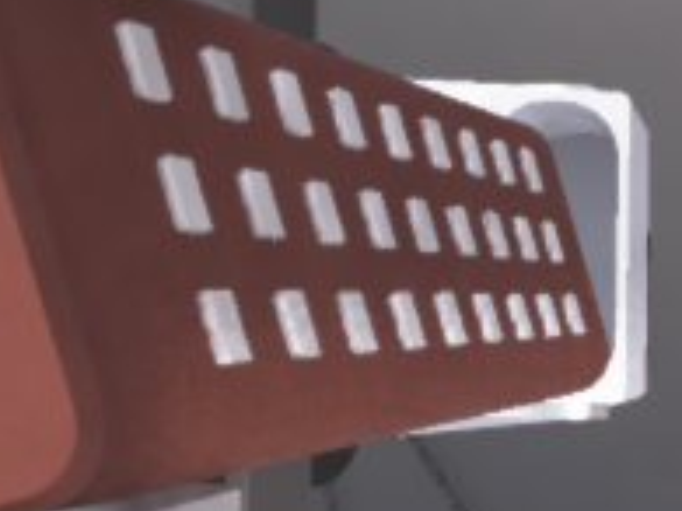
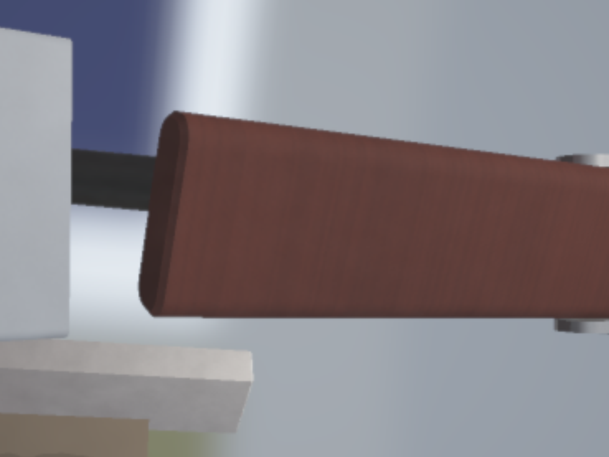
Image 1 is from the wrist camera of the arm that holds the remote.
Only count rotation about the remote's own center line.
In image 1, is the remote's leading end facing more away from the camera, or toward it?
Away

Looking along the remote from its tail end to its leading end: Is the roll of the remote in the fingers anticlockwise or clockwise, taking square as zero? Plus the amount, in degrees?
Anticlockwise, 17.1°

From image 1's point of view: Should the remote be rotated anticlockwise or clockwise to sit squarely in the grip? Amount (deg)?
Clockwise, 17.1°

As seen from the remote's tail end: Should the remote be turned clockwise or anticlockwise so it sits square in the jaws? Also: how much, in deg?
Clockwise, 17.1°

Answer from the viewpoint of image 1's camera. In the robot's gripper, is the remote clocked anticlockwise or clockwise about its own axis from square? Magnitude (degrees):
Anticlockwise, 17.1°
